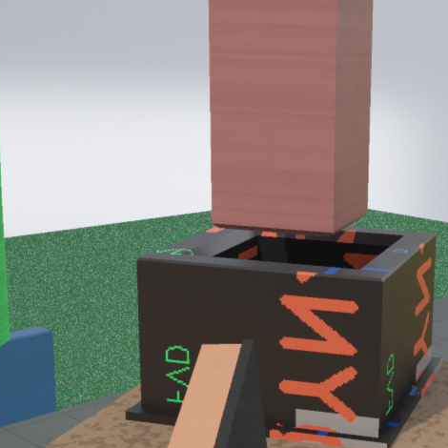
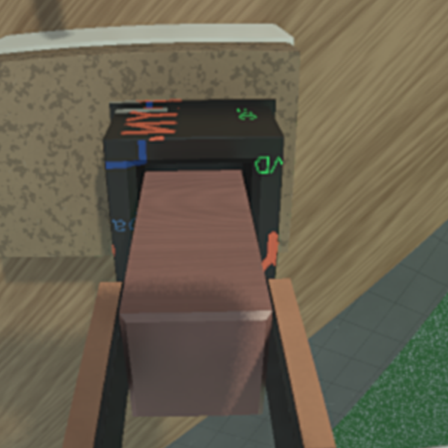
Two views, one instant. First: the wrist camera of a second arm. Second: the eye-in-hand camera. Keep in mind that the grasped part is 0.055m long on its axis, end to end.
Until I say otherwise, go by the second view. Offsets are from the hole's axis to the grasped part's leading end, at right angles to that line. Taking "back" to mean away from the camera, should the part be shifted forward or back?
back
